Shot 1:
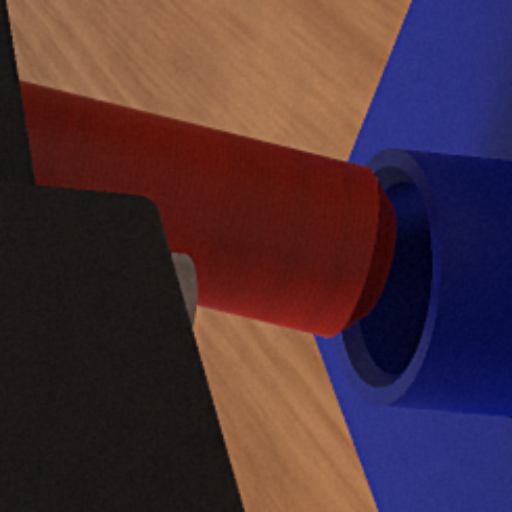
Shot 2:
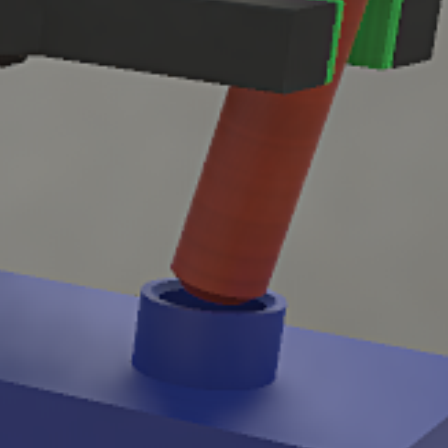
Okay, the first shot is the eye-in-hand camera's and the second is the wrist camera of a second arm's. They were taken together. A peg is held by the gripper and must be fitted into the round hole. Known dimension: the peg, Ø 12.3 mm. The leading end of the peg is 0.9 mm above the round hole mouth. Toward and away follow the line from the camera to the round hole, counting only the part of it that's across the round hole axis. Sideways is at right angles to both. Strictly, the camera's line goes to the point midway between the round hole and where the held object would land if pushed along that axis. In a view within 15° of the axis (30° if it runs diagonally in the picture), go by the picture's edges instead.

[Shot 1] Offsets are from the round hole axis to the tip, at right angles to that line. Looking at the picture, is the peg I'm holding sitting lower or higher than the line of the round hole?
higher
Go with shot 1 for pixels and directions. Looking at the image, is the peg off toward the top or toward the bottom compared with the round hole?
It's off toward the top of the image.
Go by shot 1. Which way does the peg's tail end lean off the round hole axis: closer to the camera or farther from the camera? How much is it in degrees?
7° farther
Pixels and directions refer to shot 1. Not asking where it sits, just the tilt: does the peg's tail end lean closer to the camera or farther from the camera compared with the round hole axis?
Farther
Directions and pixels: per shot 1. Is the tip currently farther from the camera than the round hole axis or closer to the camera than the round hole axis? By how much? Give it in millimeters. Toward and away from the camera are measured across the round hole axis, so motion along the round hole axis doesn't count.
0 mm
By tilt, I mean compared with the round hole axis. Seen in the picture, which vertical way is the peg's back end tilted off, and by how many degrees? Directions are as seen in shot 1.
Up, 8°
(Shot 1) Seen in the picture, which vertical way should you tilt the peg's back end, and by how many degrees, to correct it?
Down, 8°
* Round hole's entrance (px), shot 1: (382, 276)
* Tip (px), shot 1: (373, 258)
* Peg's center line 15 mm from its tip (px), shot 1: (167, 207)
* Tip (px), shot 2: (214, 291)
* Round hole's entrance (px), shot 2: (213, 295)
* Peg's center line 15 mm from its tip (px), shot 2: (249, 186)
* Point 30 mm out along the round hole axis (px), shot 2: (245, 70)
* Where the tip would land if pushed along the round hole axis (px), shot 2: (213, 297)
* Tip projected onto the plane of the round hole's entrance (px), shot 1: (386, 259)
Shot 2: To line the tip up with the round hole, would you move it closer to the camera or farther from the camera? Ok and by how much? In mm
1 mm farther
